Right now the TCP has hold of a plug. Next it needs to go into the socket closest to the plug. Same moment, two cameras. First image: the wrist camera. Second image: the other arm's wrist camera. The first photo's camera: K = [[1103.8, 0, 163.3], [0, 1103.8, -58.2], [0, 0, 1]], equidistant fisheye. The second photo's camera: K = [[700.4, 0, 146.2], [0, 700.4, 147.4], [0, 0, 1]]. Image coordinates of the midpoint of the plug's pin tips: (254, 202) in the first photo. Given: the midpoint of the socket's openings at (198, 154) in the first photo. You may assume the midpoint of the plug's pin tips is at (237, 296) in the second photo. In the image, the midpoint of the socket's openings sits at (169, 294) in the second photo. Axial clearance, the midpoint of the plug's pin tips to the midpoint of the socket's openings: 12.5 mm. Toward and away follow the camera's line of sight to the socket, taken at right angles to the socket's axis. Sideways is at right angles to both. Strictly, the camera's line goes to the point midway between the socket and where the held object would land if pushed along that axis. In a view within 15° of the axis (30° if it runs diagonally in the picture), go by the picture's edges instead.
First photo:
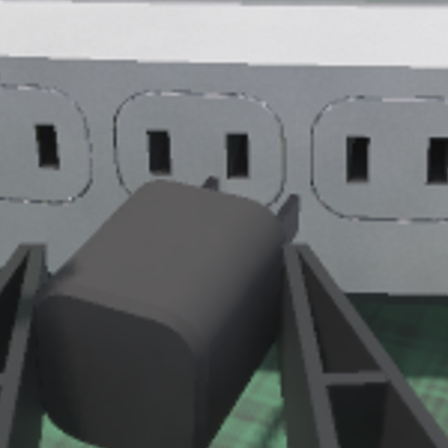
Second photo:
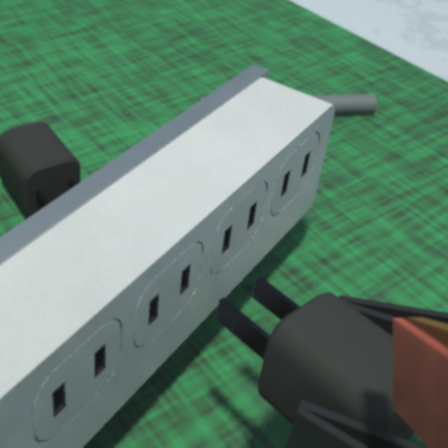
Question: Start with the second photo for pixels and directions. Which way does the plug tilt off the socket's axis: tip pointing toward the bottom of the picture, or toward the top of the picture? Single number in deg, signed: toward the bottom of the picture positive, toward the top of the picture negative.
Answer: -9
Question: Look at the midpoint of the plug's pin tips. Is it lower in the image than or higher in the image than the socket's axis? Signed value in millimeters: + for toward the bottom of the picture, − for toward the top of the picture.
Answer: -7.8
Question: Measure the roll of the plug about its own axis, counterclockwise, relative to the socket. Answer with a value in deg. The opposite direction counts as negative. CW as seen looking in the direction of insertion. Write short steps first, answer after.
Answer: Across its tip, its midline runs from (216, 308) to (257, 284)
Matched to the socket, that would run from (216, 310) to (257, 283)
So it's rolled about 4° clockwise
Final answer: -4
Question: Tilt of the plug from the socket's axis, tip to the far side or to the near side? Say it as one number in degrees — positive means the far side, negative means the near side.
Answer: 9
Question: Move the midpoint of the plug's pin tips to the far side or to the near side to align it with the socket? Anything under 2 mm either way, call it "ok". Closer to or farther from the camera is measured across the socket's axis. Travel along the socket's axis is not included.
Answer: near side
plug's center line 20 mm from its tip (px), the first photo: (201, 272)
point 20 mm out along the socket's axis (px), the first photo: (172, 220)
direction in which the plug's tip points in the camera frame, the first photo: [0.42, -0.27, 0.87]
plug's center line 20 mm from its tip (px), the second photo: (301, 348)
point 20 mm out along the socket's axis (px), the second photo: (240, 337)
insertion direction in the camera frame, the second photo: [-0.78, -0.38, 0.49]
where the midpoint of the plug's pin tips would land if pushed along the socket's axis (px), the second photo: (195, 272)
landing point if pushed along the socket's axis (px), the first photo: (265, 162)
